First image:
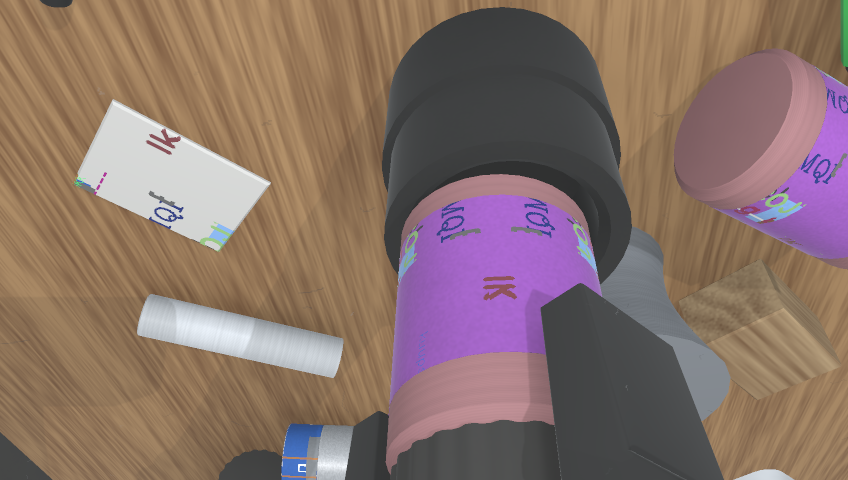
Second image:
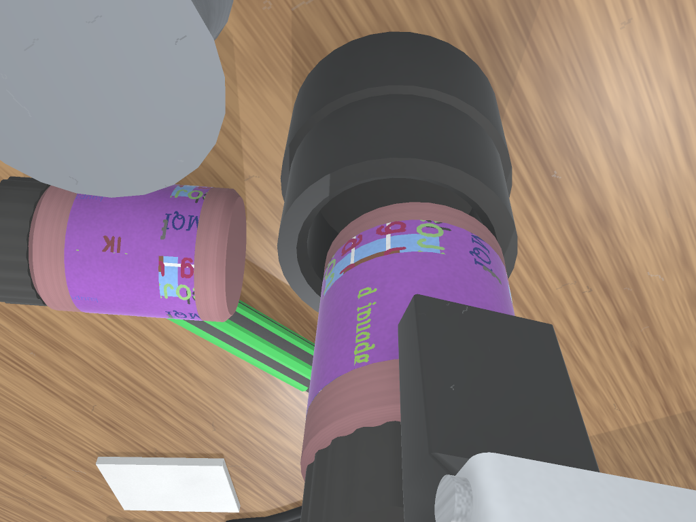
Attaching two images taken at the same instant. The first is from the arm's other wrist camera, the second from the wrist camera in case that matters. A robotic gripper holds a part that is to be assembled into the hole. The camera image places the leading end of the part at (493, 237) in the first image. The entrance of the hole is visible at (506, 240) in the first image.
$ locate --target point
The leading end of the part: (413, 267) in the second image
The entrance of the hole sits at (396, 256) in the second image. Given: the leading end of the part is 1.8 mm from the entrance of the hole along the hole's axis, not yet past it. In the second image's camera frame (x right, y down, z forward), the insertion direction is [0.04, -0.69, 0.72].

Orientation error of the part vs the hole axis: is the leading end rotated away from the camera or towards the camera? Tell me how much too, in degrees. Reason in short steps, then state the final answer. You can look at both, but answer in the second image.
If it were straight, the part would be seen about 44° from end-on
It's seen about 42° from end-on
Its back end leans 44 - 42 = 2° towards the camera, so its leading end points away from the camera
Answer: away, 2°
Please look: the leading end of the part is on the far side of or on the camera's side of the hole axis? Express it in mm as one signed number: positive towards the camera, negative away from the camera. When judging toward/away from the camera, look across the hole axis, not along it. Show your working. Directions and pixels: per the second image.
The second image: leading end at (413, 267), hole at (396, 256)
The first image: leading end at (493, 237), hole at (506, 240)
Let g be the gap along the axis, d the offset away from the second image's camera, and s the offset to the right in the second image
s ≈ 3.5 mm
In the second image it looks 2.2 mm out along the axis: 0.69 g + 0.73 d - 0.01 s = 2.2
In the first image it looks -0.8 mm out along the axis: 0.7 g - 0.62 d - 0.34 s = -0.8
Solving: g = 1.8 mm, d = 1.4 mm
Answer: -1.4
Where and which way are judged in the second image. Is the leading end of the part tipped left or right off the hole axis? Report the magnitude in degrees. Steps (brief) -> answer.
Leading end at (413, 267)
10 mm back along its center line: (414, 302)
If it were straight, that would be at (415, 303)
The difference has a component of 0.5 px left
At about 5.17 px/mm, that's 0.5 / 5.17 = 0.1 mm
Its back end leans asin(0.1 / 10) = 1° that way, so its leading end points right
Answer: right, 1°
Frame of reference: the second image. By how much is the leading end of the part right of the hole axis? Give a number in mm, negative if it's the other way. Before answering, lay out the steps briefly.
Leading end at (413, 267), hole at (396, 256)
Gap along the axis ≈ 1.8 mm
Pushed straight in, it lands at (413, 261)
Its miss has a component of 17.0 px right
Scale that way ≈ 4.85 px/mm
Offset = 17.0 / 4.85 = 3.5 mm
Answer: +3.5
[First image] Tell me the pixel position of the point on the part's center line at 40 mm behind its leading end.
(504, 423)
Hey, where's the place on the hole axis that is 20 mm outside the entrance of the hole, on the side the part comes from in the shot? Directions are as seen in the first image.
(513, 318)
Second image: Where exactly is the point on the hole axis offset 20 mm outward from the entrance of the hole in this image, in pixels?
(397, 331)
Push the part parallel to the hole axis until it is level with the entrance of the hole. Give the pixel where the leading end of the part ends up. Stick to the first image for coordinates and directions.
(493, 231)
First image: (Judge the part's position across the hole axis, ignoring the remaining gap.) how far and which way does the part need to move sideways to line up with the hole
2.4 mm right
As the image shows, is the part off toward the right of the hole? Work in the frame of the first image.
No
